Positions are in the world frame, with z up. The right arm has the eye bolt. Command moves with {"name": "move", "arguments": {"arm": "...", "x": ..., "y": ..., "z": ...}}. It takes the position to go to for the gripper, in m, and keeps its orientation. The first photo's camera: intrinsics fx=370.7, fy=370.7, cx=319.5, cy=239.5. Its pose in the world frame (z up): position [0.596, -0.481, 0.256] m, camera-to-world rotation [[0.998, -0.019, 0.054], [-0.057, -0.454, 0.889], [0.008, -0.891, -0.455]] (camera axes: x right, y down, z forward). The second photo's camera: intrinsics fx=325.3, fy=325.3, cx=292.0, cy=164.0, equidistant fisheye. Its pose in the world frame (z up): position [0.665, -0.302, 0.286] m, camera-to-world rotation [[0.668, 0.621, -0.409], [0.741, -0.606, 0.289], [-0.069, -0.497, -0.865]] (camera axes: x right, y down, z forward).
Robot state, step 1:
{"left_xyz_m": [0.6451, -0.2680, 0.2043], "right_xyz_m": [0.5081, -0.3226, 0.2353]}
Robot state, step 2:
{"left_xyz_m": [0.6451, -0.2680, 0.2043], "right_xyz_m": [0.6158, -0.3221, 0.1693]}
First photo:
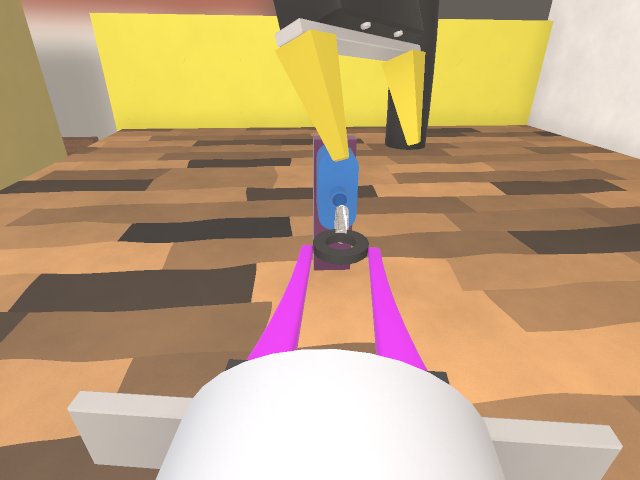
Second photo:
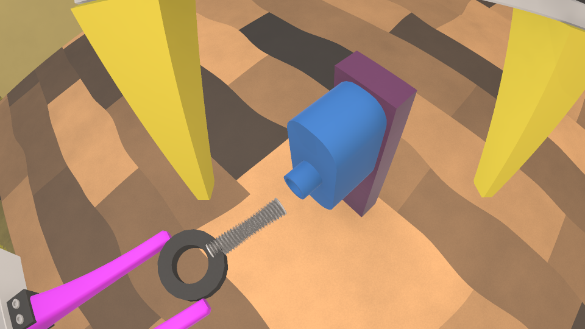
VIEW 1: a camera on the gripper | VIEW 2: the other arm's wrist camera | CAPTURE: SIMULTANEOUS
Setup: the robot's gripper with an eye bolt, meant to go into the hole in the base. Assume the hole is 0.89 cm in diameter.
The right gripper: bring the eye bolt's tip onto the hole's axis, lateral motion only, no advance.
{"name": "move", "arguments": {"arm": "right", "x": 0.6151, "y": -0.3221, "z": 0.1733}}
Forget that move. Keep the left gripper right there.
{"name": "move", "arguments": {"arm": "left", "x": 0.6451, "y": -0.2680, "z": 0.2043}}
